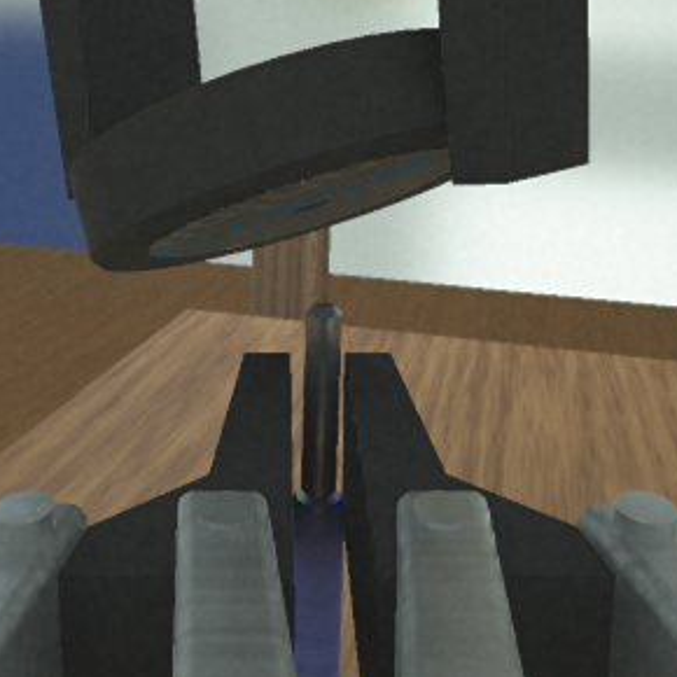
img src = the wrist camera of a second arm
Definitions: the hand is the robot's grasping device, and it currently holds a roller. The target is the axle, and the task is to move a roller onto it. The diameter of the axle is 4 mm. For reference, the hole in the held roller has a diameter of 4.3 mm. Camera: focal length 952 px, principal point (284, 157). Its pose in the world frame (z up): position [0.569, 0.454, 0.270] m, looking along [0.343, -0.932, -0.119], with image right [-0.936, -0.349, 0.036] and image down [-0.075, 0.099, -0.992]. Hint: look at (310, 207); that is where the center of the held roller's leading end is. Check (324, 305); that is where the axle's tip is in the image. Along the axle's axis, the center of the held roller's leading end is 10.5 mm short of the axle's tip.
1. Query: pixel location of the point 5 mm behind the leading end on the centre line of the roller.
(296, 164)
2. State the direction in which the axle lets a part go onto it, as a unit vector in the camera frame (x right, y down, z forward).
[-0.02, 0.99, 0.14]
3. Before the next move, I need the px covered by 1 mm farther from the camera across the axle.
2.7
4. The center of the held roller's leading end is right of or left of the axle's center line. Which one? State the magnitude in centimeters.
Left, 0.18 cm
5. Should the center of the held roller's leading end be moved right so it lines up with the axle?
Yes
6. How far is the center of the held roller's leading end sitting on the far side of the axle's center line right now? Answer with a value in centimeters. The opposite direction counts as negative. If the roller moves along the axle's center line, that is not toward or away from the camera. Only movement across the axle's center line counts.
0.12
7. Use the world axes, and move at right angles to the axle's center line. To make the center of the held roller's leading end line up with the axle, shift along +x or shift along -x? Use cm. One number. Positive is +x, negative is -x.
-0.21
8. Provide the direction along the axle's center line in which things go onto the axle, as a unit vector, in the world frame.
[0.00, -0.02, -1.00]
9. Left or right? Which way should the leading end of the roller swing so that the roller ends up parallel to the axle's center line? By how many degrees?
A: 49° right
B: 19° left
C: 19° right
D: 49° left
B
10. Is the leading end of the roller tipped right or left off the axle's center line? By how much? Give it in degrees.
Right, 19°
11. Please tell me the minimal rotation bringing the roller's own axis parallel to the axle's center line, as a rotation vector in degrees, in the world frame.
[-12, -24, 1]
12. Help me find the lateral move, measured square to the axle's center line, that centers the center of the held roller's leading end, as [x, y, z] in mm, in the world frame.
[-2.1, 0.6, 0.0]
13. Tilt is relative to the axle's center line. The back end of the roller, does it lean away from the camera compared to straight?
Yes
